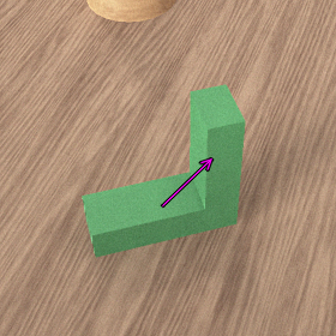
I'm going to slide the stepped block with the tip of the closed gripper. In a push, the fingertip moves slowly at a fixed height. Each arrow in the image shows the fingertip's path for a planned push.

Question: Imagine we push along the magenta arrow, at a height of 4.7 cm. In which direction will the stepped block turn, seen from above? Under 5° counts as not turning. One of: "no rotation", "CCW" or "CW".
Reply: CCW
